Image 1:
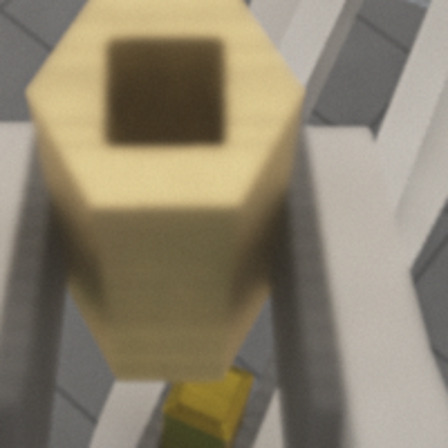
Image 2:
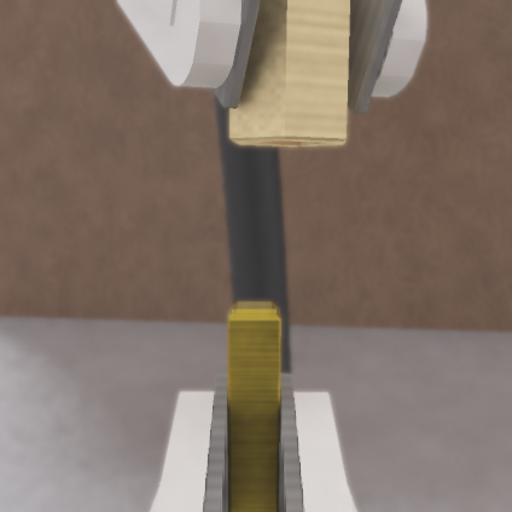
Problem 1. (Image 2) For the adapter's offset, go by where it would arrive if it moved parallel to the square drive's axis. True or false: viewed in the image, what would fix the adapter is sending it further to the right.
False
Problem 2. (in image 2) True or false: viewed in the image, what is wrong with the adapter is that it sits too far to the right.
True
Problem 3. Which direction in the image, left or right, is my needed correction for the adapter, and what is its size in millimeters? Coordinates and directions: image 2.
Left, 4.0 mm
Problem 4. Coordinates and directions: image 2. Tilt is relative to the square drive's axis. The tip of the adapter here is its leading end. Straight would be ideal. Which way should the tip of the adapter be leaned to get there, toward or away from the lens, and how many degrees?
Away from the lens, 4°
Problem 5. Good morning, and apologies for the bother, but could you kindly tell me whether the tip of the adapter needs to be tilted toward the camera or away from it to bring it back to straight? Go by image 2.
Away
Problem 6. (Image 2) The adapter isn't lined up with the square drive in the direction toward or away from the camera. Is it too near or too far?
Too far
